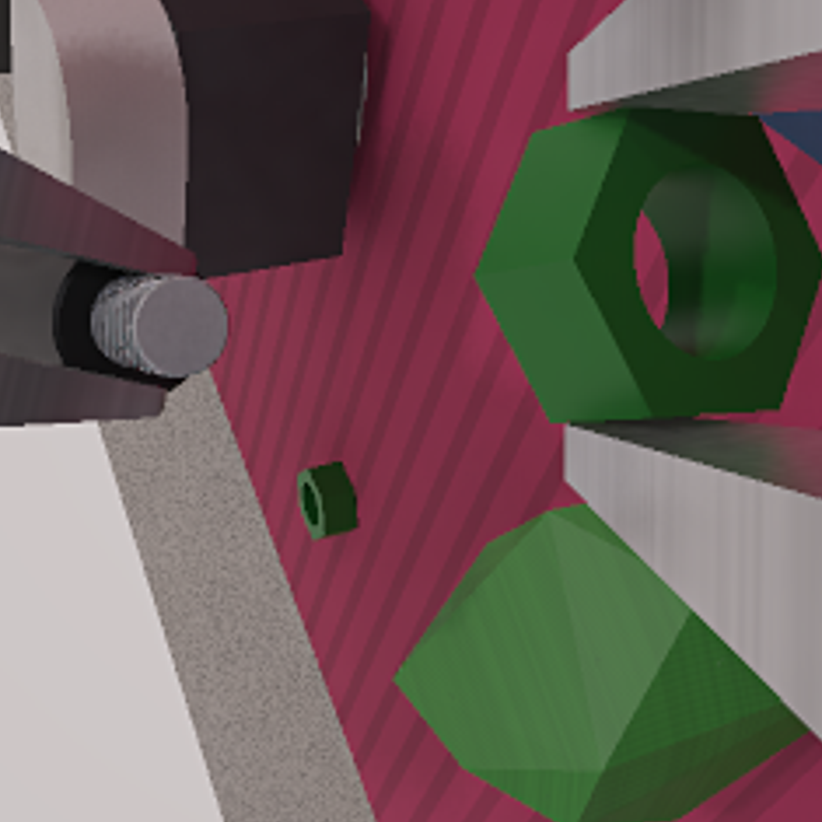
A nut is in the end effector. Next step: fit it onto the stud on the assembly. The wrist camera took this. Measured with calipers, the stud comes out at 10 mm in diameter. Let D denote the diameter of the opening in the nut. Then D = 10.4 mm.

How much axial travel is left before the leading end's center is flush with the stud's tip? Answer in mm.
70.1 mm
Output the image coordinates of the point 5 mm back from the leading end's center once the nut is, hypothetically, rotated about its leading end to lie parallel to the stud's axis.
(652, 279)
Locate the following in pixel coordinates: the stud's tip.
(182, 327)
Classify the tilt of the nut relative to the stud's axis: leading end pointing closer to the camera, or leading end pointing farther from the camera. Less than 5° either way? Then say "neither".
closer
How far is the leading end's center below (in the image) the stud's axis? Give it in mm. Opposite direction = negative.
-6.0
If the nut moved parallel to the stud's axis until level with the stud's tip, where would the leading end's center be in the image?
(200, 265)
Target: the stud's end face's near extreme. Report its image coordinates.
(133, 323)
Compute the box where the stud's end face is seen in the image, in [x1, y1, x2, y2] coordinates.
[134, 277, 230, 377]
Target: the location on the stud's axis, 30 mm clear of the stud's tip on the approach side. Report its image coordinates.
(302, 343)
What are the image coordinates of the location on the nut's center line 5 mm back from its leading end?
(662, 268)
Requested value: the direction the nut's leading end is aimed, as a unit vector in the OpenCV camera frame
[-0.59, 0.10, 0.80]
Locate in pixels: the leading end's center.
(601, 277)
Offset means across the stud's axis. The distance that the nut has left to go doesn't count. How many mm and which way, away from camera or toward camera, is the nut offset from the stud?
1.3 mm away from the camera.
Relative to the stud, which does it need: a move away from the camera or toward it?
toward
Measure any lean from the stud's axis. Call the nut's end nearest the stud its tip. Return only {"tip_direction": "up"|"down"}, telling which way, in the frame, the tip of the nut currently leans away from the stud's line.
{"tip_direction": "down"}
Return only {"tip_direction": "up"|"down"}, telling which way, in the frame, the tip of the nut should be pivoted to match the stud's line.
{"tip_direction": "up"}
